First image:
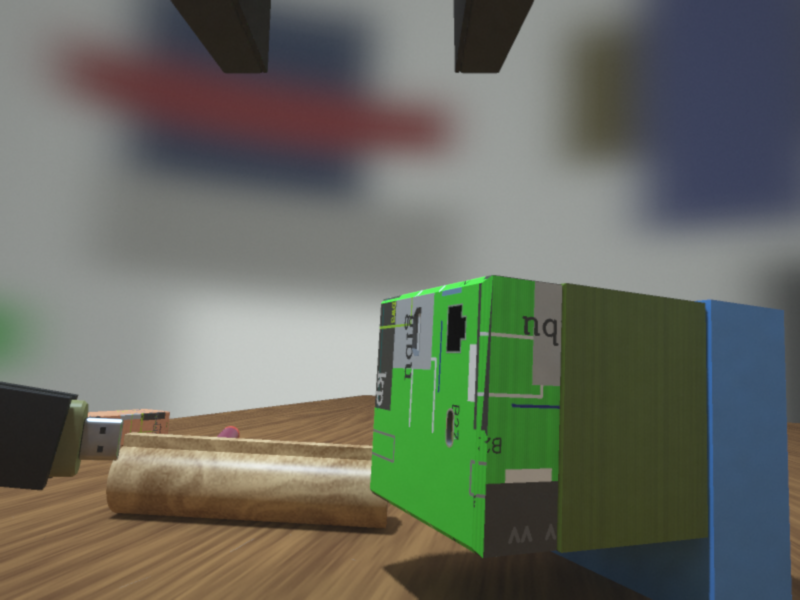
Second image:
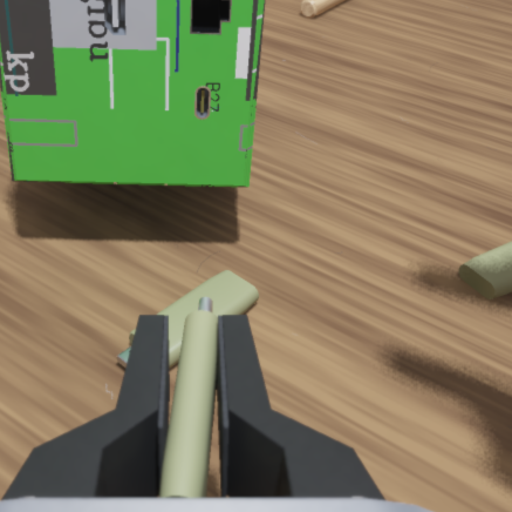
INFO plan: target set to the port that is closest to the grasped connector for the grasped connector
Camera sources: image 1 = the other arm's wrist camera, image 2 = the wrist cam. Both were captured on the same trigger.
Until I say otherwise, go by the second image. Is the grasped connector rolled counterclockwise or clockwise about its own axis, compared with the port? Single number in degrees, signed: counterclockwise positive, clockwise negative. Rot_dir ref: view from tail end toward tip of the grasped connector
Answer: 2

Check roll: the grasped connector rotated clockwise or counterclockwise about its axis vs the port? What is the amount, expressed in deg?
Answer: 2° counterclockwise

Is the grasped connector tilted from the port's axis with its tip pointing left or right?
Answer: right

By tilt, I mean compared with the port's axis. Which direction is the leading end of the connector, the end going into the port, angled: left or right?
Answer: right

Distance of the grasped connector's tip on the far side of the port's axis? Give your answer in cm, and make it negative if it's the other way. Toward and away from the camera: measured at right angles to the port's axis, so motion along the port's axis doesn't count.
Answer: 0.30

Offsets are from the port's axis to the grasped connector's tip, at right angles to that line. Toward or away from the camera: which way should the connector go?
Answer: Toward the camera

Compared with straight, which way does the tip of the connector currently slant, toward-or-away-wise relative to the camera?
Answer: Away from the camera

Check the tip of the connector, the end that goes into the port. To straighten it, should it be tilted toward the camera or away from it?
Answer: Toward the camera
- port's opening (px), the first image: (449, 427)
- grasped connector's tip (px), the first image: (120, 439)
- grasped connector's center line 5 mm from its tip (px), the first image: (93, 438)
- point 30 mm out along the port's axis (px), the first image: (340, 426)
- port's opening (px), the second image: (202, 102)
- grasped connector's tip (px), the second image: (205, 313)
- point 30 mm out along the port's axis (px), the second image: (203, 163)
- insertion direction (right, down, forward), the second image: [0.00, -0.57, 0.82]
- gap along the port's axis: 7.68 cm
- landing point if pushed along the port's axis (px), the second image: (201, 112)
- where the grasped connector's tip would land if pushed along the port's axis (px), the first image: (449, 439)

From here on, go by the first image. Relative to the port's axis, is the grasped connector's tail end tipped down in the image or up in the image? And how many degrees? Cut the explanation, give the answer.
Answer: 2° up

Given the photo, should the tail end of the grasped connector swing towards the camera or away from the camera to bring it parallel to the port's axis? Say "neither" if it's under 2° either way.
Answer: towards
